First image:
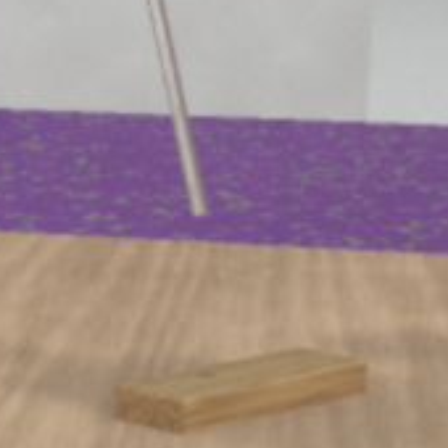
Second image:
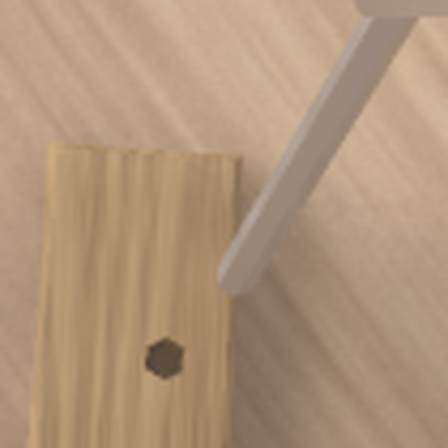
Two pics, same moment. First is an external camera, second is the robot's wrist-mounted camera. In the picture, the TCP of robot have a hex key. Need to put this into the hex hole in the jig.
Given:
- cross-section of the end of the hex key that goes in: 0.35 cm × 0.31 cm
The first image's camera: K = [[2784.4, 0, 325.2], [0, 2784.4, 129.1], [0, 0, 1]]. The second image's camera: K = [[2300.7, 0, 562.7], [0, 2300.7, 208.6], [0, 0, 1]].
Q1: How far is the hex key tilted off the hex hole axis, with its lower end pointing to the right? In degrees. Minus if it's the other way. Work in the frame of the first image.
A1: 14.3

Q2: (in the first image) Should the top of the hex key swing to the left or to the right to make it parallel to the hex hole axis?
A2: Right

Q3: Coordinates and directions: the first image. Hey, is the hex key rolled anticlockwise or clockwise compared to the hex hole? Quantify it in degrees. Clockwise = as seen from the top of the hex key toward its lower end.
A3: Can't tell exactly from this view: probably between 14.0° clockwise and 15.0° anticlockwise. I'd look again from closer, or from another side.

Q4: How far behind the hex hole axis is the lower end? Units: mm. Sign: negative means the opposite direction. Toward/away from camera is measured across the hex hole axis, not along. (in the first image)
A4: 2

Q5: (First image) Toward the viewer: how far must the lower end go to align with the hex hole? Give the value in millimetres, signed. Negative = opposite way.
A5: 2

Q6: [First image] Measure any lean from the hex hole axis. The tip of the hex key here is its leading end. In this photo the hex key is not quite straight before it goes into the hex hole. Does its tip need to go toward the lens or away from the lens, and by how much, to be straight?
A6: Toward the lens, 3.9°
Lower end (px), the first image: (200, 214)
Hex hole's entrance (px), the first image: (206, 375)
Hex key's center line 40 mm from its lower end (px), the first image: (162, 35)
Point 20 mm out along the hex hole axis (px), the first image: (210, 284)
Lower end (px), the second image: (234, 280)
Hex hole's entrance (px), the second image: (165, 358)
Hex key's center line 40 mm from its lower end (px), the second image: (369, 51)
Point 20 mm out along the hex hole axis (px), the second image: (179, 316)
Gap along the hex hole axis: 35 mm
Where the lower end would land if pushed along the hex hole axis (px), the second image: (202, 359)
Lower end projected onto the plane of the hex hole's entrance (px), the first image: (193, 372)

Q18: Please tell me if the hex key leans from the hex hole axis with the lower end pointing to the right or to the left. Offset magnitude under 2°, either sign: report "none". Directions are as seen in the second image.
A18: Left

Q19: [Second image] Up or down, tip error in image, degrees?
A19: Down 12.0°
